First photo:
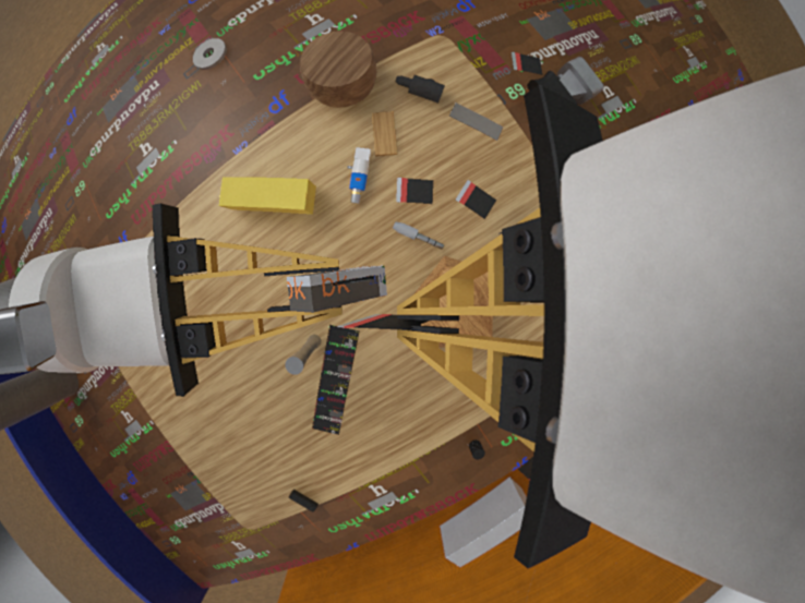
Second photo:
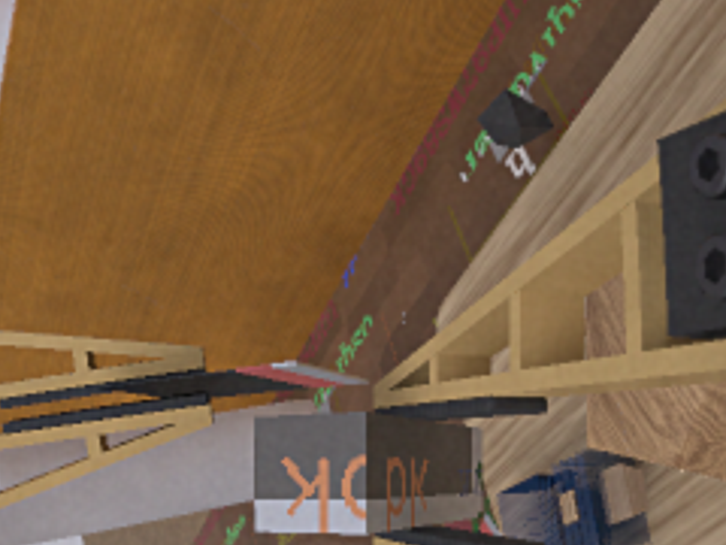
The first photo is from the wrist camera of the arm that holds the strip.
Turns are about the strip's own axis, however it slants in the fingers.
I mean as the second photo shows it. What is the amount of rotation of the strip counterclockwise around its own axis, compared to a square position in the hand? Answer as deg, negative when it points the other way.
-12.1
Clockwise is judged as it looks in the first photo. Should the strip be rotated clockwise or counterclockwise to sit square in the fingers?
Clockwise
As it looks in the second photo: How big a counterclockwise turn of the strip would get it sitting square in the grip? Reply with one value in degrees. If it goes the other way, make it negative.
12.1
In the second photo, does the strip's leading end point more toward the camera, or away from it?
Toward
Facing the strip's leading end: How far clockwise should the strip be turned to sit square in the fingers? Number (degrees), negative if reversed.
-12.1
